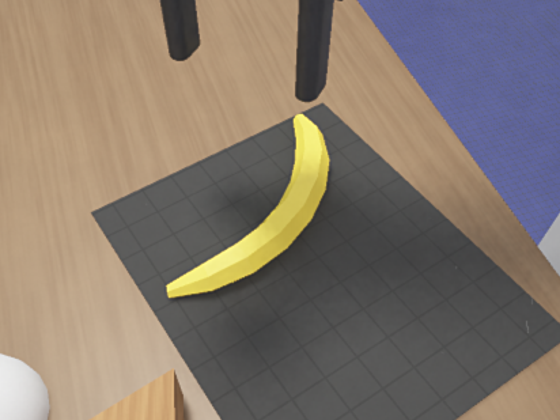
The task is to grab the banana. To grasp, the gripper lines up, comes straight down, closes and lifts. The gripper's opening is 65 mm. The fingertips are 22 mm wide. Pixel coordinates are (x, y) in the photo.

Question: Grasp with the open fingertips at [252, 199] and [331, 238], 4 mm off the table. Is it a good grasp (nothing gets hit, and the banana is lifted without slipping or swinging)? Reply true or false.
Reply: true
